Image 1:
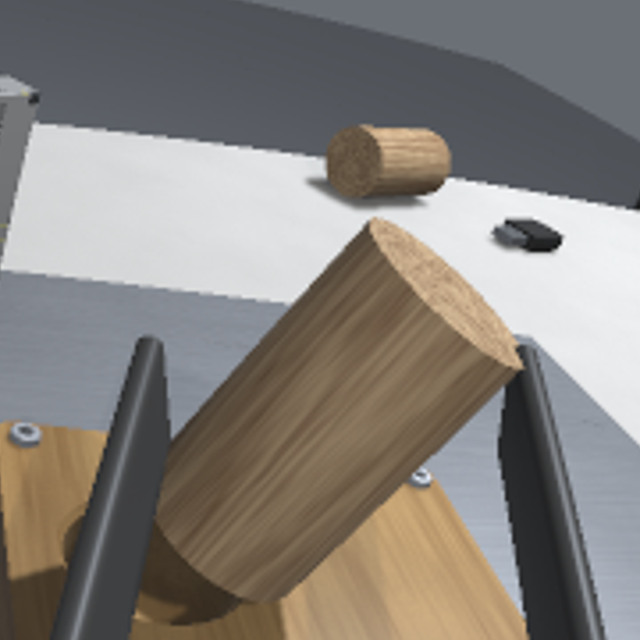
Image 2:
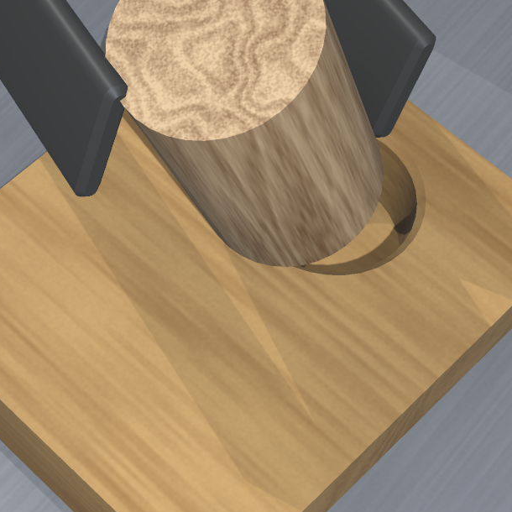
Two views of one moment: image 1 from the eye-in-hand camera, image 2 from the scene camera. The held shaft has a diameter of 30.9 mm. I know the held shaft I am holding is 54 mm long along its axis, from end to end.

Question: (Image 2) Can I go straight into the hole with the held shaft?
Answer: Not yet. Tilt the held shaft's back end 16 degrees right and 15 degrees away from the camera, pivoting on its tip. Move the held shaft 0.7 cm right and 0.6 cm away from the camera. Then guide it straight in.
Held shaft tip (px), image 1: [222, 526]
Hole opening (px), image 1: [154, 555]
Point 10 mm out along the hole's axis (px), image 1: [169, 508]
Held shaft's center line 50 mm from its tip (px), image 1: [432, 308]
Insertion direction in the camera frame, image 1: [-0.32, 0.83, 0.47]
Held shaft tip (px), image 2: [291, 179]
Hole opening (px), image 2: [329, 191]
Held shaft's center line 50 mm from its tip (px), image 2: [219, 47]
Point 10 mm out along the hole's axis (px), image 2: [338, 160]
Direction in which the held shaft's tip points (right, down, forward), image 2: [0.32, 0.28, 0.90]
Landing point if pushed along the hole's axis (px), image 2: [284, 210]
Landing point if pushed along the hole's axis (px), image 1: [206, 570]
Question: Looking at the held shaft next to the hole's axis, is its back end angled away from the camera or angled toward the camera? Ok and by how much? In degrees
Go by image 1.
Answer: Away, 2 degrees
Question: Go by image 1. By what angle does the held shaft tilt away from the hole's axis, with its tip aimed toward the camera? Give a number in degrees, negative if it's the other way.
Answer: +2
